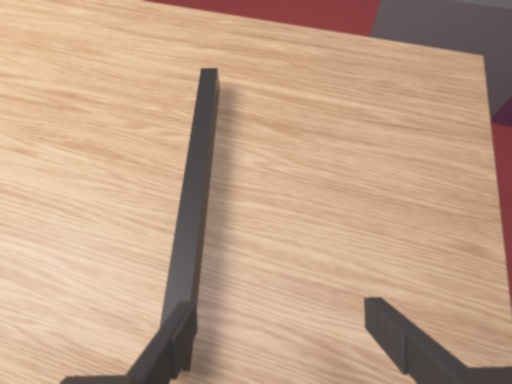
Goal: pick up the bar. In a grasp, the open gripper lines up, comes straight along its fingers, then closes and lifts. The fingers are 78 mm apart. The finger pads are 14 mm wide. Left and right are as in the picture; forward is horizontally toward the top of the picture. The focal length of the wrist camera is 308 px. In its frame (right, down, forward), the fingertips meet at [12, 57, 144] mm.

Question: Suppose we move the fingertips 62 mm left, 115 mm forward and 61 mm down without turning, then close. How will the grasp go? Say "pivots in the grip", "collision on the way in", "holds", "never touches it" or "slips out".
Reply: holds

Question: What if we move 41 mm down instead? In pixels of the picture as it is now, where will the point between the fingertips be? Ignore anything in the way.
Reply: [276, 326]
